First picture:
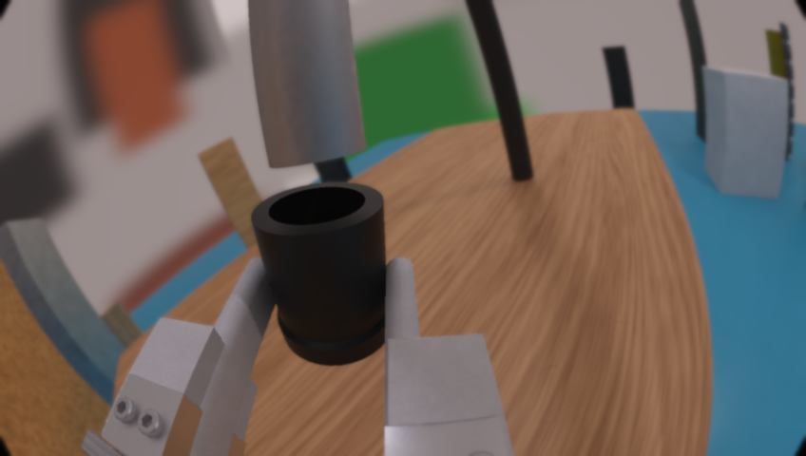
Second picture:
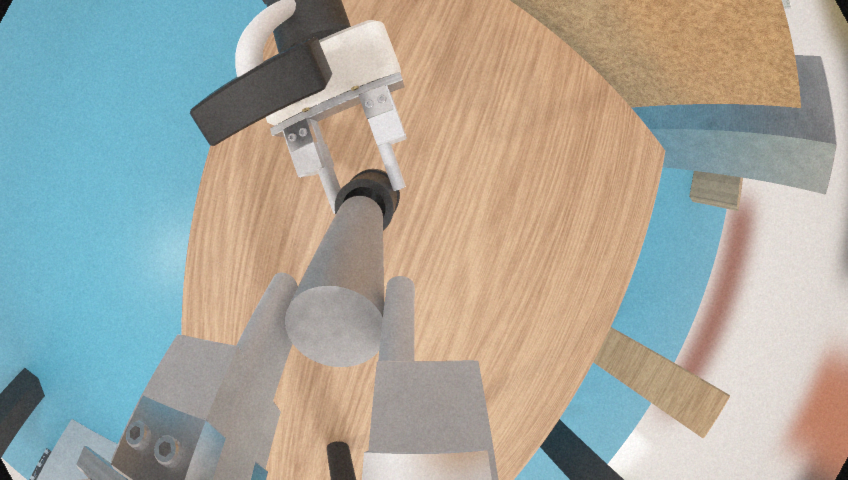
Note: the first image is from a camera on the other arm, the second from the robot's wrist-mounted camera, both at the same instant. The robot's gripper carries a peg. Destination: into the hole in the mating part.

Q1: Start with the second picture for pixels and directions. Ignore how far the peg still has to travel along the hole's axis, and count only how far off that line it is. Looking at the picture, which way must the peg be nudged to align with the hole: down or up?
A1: Up

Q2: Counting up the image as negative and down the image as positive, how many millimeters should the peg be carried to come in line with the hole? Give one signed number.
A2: -3 mm

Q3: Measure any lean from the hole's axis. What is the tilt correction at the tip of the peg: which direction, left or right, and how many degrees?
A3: Right, 6°

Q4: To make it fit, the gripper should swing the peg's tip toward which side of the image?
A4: Right

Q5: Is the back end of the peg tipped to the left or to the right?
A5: right
